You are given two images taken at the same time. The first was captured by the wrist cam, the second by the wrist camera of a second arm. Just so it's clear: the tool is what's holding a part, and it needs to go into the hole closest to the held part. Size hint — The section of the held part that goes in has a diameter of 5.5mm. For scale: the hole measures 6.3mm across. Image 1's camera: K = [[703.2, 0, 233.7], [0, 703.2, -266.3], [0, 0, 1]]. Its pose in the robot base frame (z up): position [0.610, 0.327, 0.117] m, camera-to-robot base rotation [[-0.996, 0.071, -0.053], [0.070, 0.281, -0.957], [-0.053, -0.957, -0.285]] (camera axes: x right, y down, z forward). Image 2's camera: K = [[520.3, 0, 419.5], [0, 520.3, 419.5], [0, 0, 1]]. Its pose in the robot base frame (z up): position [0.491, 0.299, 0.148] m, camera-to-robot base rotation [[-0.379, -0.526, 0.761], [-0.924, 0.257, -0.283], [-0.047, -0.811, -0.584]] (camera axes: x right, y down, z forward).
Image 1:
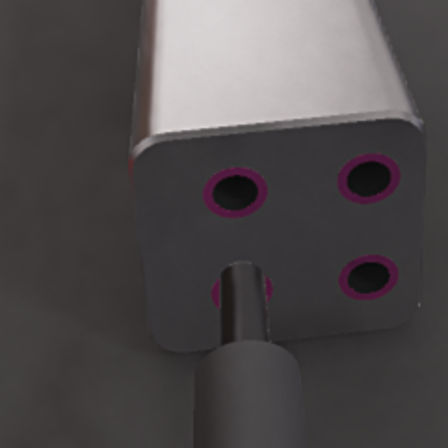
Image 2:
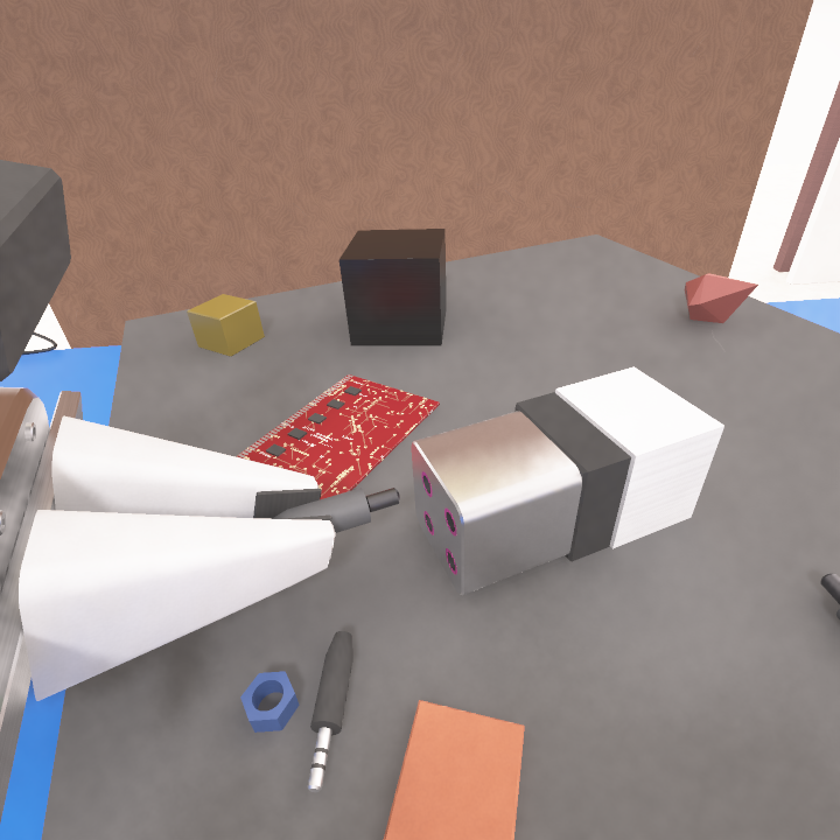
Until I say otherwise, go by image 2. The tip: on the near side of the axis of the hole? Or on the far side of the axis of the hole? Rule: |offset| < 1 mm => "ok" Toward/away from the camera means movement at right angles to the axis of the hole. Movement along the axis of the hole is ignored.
ok
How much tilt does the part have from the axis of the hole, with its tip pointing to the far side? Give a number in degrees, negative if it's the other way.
-1.3
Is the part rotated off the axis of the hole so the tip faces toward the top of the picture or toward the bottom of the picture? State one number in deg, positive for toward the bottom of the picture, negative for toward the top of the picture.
0.8
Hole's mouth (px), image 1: x=235, y=192
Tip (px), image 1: x=241, y=272
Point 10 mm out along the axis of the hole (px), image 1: x=241, y=267
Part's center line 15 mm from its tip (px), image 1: x=249, y=424
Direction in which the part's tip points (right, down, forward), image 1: [-0.04, -0.29, 0.96]
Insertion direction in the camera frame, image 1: [-0.07, -0.28, 0.96]
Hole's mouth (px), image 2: x=427, y=484
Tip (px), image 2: x=398, y=495
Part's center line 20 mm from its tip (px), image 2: x=338, y=513
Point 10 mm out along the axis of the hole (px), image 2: x=398, y=493
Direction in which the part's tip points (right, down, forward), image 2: [0.93, -0.25, 0.26]
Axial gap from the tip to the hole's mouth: 10.1 mm
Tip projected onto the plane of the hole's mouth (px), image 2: x=427, y=486
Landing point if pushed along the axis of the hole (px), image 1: x=235, y=196
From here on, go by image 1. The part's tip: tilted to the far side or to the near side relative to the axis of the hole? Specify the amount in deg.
Near side, 0.4°
